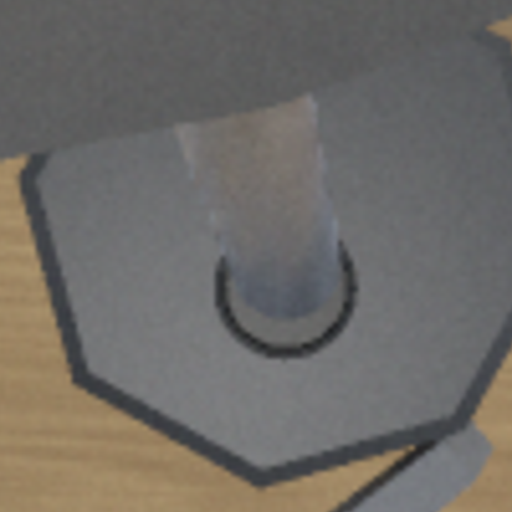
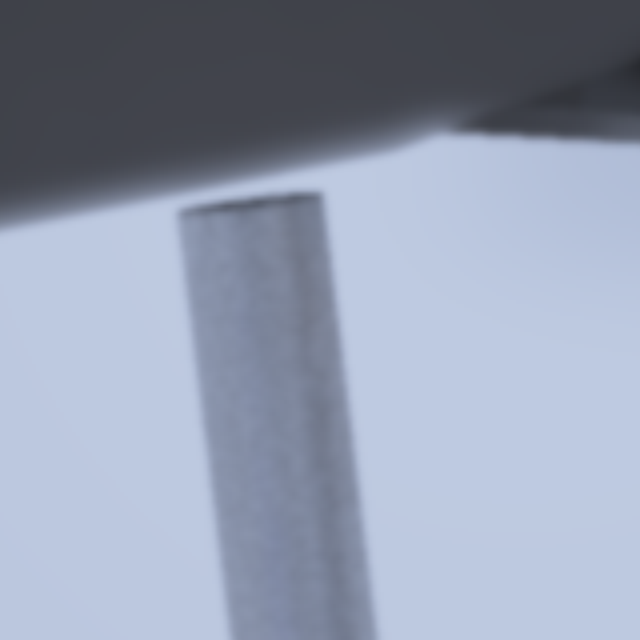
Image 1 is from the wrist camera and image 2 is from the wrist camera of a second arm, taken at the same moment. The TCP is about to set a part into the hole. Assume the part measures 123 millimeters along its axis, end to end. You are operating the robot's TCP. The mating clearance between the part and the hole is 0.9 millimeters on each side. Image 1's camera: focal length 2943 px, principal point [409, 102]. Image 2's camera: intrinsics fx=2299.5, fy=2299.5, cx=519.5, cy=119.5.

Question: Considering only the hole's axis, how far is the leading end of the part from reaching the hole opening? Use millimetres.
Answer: 5.3 mm

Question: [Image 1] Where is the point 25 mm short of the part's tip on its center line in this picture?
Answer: [271, 210]

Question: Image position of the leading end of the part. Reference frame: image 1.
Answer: [286, 265]

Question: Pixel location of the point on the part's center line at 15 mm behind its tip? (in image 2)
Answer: [277, 423]

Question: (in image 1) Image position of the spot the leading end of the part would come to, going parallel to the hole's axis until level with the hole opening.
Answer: [286, 265]

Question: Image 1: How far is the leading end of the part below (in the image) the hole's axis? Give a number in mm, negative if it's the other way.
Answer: -2.0

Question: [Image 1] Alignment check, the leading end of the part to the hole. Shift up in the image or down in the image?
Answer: down

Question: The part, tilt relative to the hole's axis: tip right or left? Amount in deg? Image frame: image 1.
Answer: 3° right

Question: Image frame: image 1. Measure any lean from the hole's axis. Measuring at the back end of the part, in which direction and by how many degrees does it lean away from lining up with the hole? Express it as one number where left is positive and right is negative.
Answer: +3°

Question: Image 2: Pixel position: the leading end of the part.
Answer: [250, 202]

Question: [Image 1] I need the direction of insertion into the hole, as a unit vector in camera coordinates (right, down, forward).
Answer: [-0.04, 0.06, 1.00]

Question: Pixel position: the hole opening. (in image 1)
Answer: [285, 287]

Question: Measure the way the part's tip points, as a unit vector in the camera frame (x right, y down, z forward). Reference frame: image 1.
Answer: [0.01, 0.23, 0.97]

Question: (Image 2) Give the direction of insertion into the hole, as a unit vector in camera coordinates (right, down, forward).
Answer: [0.06, -1.00, 0.01]

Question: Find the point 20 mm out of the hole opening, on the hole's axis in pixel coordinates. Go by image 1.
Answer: [284, 289]

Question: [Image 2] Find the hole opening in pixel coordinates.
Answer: [229, 121]

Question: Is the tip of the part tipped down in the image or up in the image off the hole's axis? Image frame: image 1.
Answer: down

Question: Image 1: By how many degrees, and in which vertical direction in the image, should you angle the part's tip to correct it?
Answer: 10° up

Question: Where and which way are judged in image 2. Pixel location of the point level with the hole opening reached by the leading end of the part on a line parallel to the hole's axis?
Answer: [254, 122]

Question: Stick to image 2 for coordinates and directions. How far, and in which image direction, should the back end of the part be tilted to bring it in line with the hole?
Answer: 10° to the left
